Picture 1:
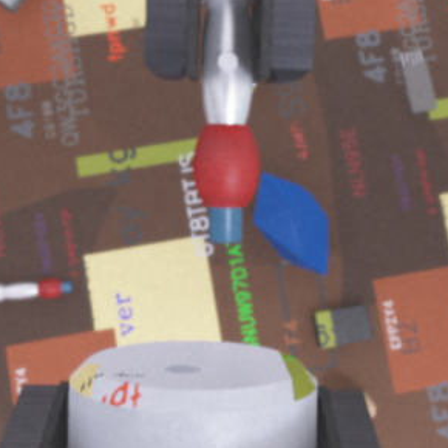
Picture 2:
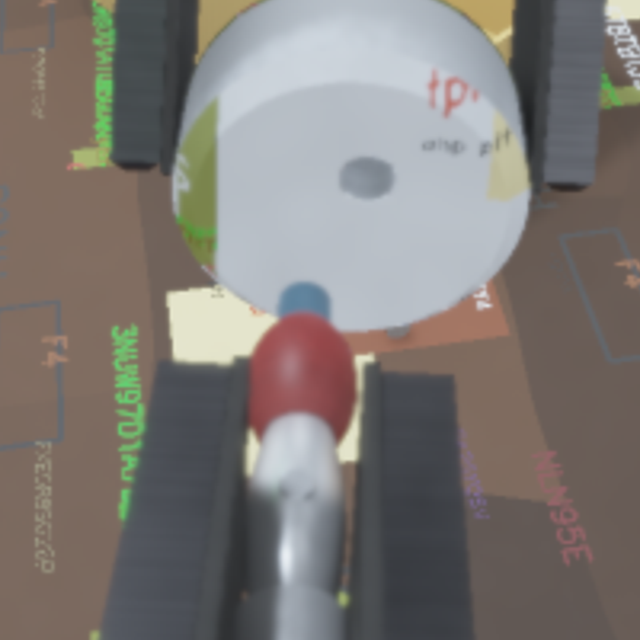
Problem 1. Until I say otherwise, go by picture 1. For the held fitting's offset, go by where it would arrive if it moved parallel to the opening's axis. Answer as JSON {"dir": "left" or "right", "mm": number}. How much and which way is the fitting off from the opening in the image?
{"dir": "right", "mm": 5.6}

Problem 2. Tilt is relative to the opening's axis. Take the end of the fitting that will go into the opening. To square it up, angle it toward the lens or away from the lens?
Toward the lens

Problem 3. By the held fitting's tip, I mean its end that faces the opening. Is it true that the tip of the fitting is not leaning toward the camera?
Yes

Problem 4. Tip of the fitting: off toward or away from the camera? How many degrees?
Away, 3°
